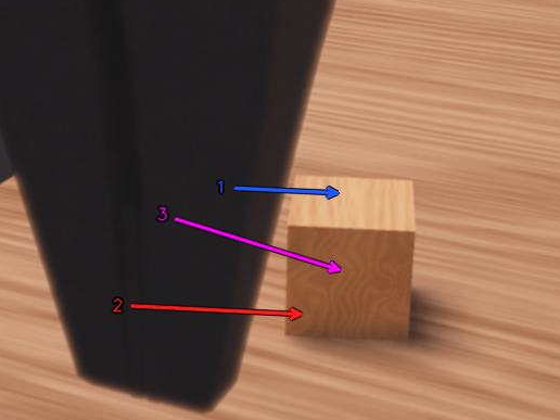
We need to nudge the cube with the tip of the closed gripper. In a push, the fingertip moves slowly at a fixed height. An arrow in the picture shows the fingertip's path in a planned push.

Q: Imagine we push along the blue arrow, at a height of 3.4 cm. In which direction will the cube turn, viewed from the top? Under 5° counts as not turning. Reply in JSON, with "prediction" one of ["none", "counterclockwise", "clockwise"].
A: {"prediction": "clockwise"}
